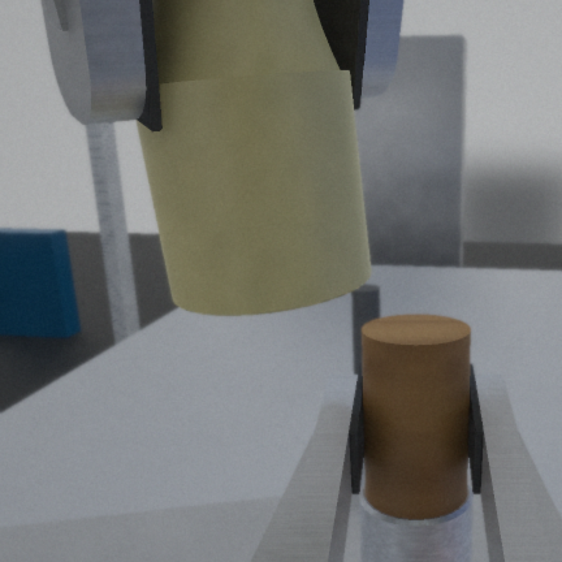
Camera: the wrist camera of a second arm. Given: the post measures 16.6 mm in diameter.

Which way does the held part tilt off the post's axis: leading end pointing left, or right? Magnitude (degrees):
right, 5 degrees

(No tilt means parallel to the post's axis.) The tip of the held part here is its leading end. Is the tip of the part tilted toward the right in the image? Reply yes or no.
yes

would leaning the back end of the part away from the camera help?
yes

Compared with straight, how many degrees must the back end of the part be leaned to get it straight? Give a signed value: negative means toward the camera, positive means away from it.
+3°

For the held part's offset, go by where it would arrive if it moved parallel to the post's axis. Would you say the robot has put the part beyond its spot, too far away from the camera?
No
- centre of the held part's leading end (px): (275, 284)
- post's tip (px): (416, 328)
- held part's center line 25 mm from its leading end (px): (238, 52)
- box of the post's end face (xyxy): [361, 314, 470, 344]
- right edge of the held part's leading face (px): (371, 274)
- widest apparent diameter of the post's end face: 109 px
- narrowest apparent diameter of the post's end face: 31 px
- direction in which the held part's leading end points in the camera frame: [0.08, 0.95, 0.31]
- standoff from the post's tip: 11.9 mm
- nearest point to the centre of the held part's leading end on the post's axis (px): (416, 250)
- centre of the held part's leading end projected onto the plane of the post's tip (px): (280, 382)
